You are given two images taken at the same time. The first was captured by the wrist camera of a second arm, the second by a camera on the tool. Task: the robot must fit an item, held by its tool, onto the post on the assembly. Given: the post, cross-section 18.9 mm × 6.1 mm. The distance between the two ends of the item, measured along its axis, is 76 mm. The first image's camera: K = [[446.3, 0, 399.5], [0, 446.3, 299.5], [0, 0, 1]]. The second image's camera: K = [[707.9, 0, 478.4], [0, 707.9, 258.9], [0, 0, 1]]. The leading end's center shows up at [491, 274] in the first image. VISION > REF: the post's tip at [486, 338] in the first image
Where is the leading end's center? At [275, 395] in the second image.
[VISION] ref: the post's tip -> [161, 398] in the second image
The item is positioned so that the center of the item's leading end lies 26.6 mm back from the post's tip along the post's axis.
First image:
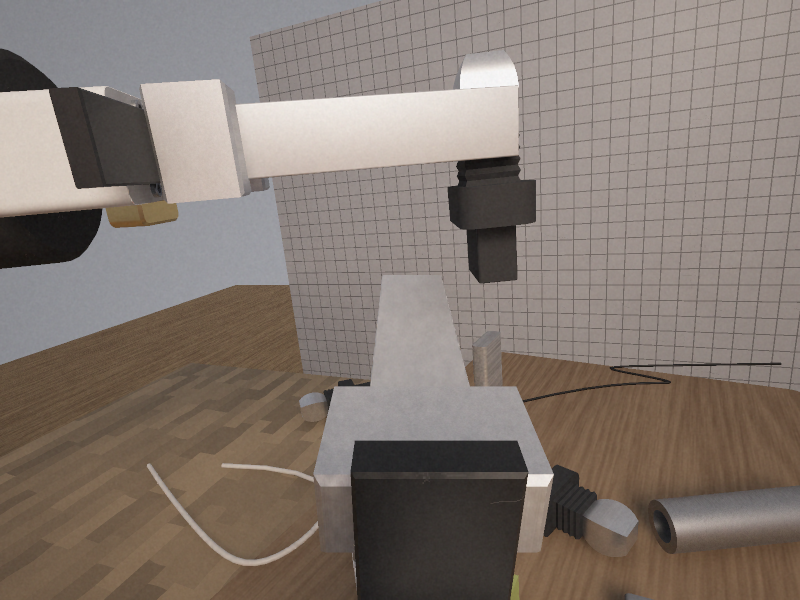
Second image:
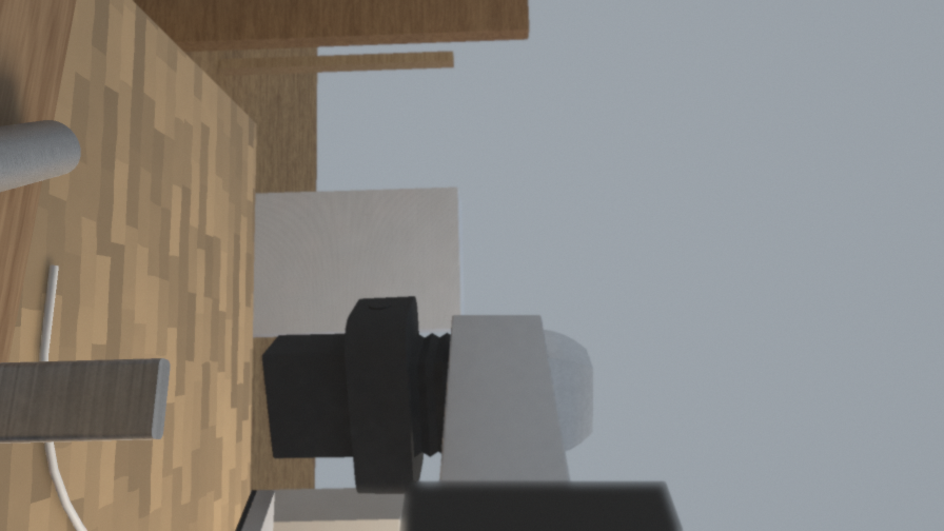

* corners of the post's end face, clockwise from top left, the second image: [159, 356], [170, 360], [162, 439], [150, 438]
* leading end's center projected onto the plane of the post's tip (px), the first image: [494, 339]
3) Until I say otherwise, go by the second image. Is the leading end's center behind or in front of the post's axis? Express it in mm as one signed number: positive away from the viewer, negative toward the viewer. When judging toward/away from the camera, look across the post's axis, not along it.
3
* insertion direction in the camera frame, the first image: [0.09, 0.96, 0.25]
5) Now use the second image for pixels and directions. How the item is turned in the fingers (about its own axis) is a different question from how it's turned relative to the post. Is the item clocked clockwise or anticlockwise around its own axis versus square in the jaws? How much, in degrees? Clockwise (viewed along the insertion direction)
clockwise, 9°
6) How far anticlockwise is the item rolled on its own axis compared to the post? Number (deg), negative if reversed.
31
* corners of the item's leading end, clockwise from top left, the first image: [468, 269], [502, 266], [518, 280], [479, 284]
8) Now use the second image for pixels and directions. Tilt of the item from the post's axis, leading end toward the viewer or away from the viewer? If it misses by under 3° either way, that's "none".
none
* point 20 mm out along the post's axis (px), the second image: [244, 396]
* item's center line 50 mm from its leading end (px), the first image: [484, 138]
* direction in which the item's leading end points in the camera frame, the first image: [0.10, 0.96, 0.26]
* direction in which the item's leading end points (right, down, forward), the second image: [-1.00, 0.02, 0.03]
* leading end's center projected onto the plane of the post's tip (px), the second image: [167, 398]
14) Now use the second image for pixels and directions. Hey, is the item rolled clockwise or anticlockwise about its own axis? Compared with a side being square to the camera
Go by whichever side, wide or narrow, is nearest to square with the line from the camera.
anticlockwise
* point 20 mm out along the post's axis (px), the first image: [484, 290]
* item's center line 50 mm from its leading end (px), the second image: [481, 391]
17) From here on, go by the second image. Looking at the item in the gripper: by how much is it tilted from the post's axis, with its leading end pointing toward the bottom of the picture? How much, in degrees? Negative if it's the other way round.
0
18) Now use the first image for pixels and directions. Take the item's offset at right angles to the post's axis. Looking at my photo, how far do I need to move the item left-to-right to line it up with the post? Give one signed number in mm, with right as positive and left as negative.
-3 mm
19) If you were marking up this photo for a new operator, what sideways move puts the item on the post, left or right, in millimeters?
Left, 3 mm
